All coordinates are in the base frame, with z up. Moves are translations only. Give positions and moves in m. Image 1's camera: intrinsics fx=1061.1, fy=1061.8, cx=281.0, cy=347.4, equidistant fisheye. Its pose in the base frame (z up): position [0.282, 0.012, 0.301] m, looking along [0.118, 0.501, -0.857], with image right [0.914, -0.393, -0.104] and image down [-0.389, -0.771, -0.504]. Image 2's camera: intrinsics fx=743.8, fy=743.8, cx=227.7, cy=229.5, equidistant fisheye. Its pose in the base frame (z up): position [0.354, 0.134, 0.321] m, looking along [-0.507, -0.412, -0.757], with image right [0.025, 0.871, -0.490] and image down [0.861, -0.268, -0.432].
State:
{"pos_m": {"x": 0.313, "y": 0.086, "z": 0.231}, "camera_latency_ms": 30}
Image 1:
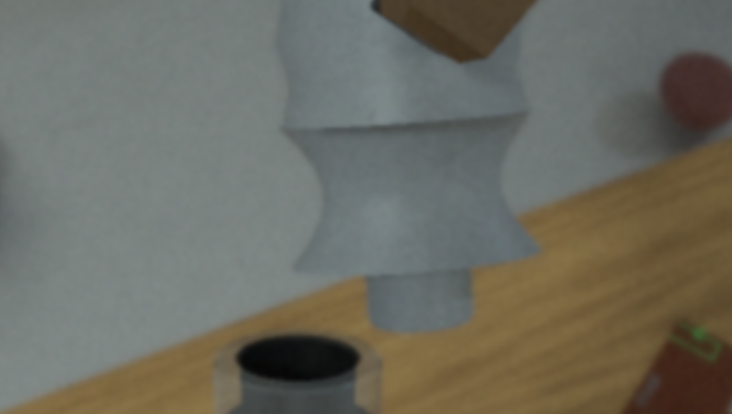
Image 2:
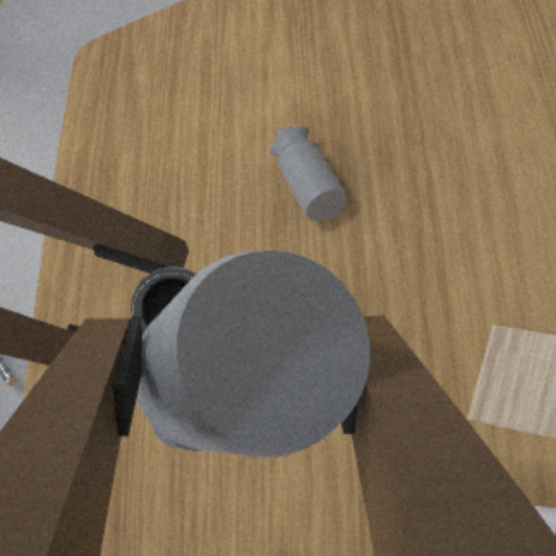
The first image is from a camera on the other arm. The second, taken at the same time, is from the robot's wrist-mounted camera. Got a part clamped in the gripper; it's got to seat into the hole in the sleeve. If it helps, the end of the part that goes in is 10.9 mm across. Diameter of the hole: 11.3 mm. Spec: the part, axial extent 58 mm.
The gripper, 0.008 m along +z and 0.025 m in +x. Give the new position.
{"x": 0.338, "y": 0.086, "z": 0.239}
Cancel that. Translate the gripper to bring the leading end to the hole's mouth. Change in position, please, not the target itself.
{"x": -0.014, "y": -0.001, "z": 0.004}
